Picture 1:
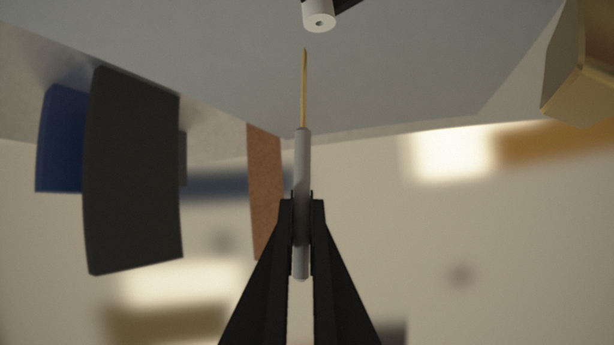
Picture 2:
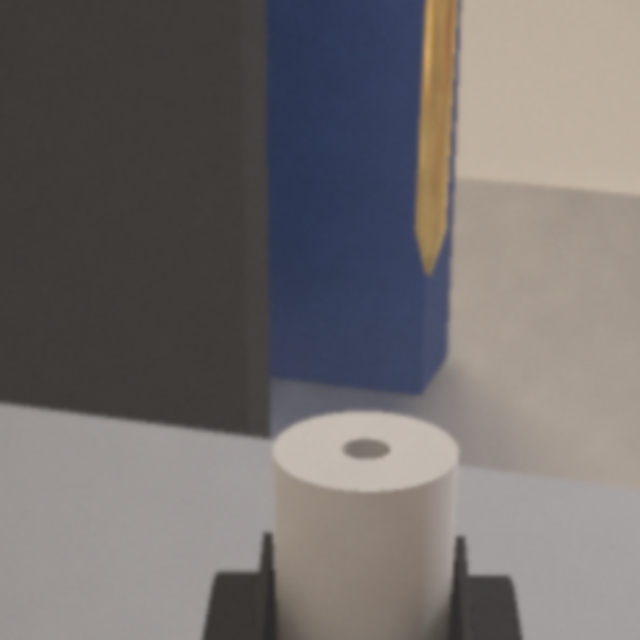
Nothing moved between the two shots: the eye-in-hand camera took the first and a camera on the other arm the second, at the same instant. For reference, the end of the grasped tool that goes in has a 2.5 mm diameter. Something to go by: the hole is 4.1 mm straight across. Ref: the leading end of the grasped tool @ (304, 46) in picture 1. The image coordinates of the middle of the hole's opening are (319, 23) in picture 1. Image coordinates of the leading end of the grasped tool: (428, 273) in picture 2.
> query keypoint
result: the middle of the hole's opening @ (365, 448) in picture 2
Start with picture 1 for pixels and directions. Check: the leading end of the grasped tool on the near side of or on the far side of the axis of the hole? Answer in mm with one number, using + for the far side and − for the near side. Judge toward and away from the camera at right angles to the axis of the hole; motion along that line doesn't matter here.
-0.9
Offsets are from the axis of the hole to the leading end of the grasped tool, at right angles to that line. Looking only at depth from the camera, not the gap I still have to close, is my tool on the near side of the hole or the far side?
It's on the near side.
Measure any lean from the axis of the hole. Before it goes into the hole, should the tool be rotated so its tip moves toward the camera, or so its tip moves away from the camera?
It should be rotated so its tip moves away from the camera.
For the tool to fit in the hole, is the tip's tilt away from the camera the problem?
No
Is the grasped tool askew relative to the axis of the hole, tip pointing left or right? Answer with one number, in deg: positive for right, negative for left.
6
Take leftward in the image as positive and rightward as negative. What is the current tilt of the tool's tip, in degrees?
-6°
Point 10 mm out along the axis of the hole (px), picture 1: (321, 40)
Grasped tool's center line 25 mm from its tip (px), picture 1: (303, 97)
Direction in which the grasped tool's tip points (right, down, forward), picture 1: [0.01, -1.00, 0.07]
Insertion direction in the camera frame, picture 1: [-0.08, -0.99, 0.12]
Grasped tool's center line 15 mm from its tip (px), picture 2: (437, 94)
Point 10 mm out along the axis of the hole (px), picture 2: (367, 334)
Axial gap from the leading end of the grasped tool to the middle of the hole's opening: 13.2 mm
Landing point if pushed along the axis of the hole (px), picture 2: (422, 418)
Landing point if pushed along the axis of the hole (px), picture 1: (302, 24)
